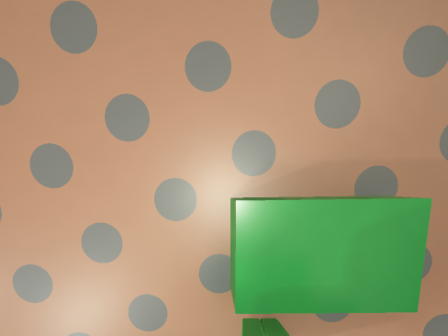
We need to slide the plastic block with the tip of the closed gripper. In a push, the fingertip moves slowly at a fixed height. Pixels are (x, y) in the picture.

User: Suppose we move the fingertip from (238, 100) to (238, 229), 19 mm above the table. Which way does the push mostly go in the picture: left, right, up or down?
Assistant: down

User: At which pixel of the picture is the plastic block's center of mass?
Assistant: (315, 249)

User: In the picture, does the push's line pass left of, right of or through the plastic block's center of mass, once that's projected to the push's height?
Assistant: Left of it

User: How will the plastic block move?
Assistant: It slides, and turns counterclockwise by about 25° (seen from above).
